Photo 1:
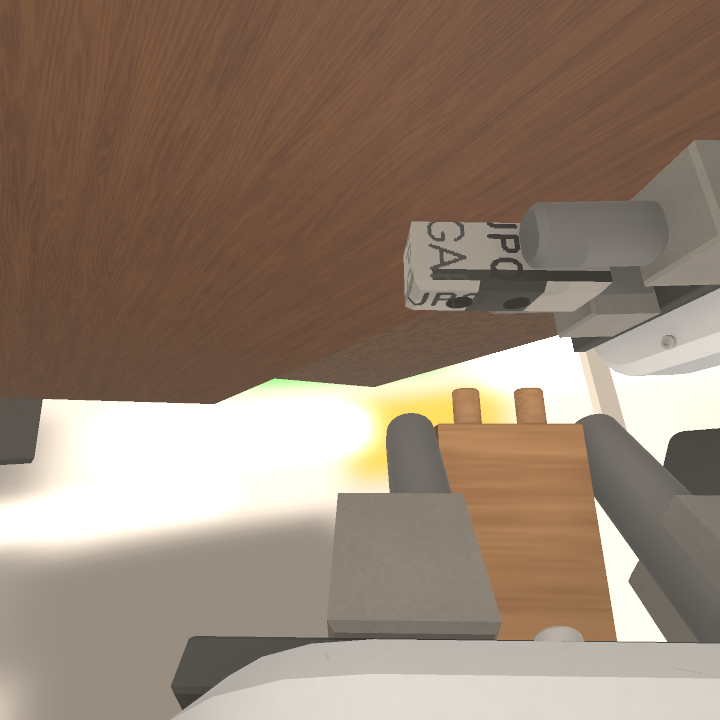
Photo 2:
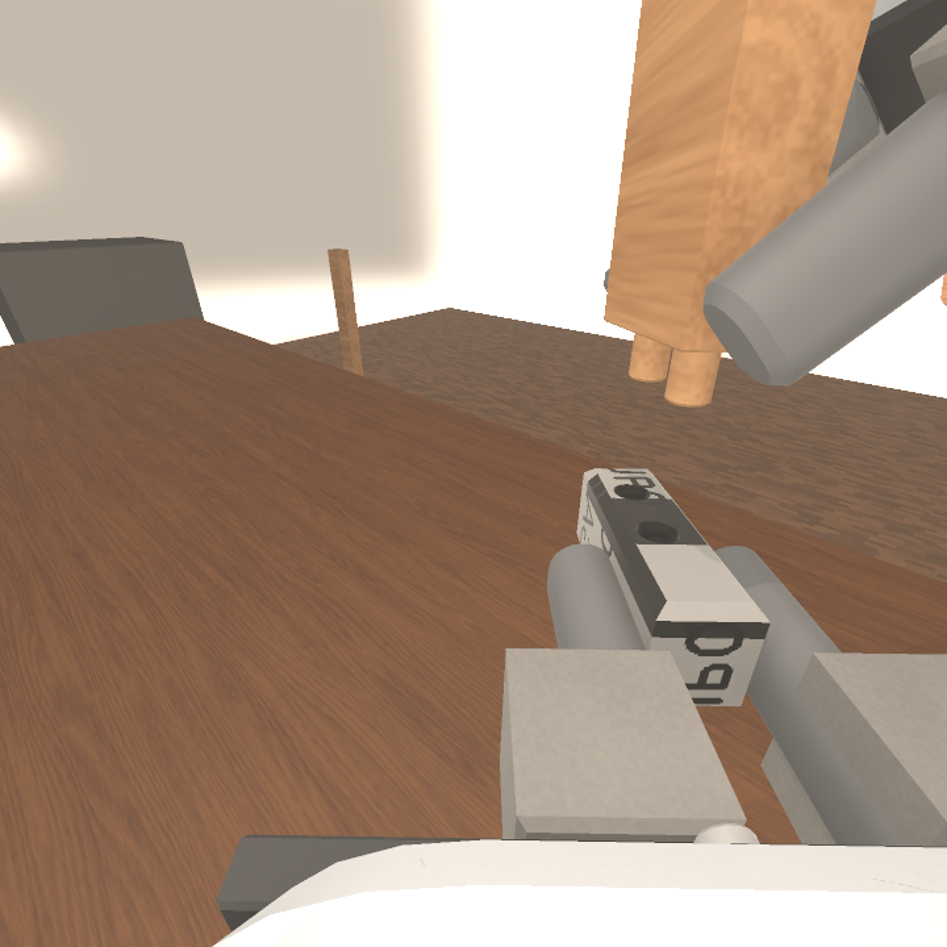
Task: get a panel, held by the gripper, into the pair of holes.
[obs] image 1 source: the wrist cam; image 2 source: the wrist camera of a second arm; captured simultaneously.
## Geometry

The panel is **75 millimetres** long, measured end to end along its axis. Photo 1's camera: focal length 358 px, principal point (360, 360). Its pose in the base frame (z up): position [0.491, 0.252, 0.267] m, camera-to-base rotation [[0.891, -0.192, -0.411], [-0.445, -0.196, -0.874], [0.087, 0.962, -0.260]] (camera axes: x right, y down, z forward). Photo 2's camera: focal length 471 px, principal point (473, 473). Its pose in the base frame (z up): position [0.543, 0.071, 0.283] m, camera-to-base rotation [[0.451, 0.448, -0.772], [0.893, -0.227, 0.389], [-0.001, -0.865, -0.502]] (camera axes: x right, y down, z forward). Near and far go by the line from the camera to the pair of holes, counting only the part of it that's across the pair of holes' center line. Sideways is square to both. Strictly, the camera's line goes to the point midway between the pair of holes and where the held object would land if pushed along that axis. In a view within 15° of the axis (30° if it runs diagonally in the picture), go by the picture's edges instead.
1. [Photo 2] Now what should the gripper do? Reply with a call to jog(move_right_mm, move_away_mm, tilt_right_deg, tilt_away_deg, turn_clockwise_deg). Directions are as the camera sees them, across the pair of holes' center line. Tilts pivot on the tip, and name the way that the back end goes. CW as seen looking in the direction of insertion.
jog(0.2, 0.1, 0, 0, 4)

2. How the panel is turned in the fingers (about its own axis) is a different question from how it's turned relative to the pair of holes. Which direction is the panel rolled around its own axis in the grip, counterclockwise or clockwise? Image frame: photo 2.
counterclockwise
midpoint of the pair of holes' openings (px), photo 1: (487, 303)
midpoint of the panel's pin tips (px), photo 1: (496, 389)
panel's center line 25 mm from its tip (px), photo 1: (505, 481)
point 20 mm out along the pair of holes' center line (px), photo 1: (494, 366)
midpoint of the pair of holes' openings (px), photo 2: (643, 510)
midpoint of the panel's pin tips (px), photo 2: (664, 389)
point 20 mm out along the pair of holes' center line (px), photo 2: (660, 422)
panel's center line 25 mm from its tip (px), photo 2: (691, 245)
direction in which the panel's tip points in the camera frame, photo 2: [-0.01, 0.91, 0.42]
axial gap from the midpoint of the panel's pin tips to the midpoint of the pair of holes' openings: 27 mm
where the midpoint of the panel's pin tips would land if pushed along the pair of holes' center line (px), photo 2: (642, 510)
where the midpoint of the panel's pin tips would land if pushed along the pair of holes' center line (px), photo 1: (487, 303)
